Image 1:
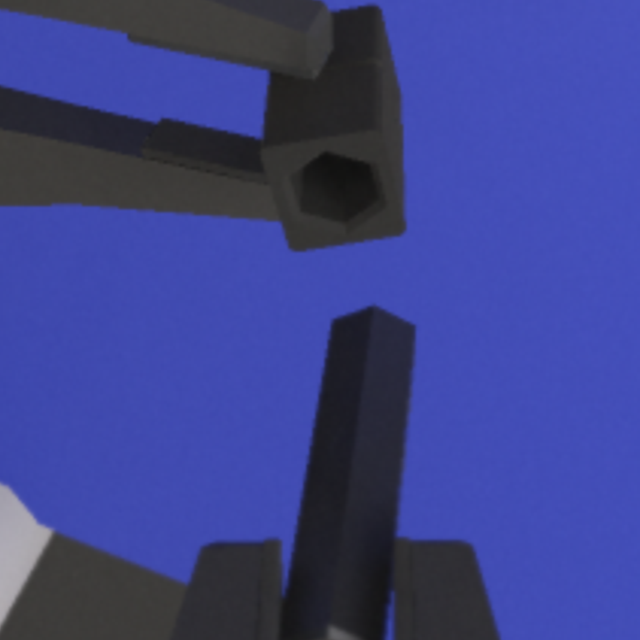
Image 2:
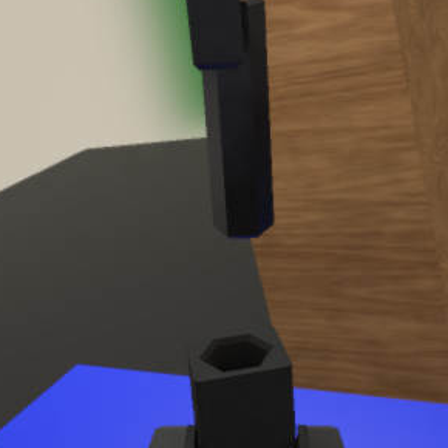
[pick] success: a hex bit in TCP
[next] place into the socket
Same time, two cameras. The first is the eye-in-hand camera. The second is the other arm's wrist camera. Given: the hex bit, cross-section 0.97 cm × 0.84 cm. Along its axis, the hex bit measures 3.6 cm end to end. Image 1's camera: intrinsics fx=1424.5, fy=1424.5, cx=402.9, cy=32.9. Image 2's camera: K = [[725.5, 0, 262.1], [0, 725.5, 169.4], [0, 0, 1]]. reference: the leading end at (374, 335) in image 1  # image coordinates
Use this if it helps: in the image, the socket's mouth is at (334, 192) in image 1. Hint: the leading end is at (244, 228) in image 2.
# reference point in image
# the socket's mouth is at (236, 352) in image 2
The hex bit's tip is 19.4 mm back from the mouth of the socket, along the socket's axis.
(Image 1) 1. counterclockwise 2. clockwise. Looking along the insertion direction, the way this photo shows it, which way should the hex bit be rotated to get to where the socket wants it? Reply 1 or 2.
1
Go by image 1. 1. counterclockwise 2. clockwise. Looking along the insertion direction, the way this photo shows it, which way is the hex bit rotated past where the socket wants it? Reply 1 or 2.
2
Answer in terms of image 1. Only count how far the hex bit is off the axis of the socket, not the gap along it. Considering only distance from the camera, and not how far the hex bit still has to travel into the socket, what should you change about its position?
Move it closer to the camera
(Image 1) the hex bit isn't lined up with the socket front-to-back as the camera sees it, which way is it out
back, away from the camera
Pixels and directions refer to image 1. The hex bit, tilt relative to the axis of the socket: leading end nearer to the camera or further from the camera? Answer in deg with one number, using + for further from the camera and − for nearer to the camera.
-1
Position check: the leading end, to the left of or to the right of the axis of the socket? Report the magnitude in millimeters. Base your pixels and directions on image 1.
right, 4.4 mm
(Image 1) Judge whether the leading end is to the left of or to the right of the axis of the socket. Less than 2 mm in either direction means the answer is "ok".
right
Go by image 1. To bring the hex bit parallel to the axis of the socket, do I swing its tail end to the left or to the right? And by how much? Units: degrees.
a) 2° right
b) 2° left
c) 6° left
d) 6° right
d
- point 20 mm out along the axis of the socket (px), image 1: (330, 321)
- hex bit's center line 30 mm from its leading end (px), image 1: (338, 601)
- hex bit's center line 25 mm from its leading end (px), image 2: (234, 74)
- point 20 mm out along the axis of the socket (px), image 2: (226, 235)
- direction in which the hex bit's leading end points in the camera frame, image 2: [0.04, 0.93, 0.37]
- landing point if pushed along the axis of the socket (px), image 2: (252, 337)
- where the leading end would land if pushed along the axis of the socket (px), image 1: (374, 210)
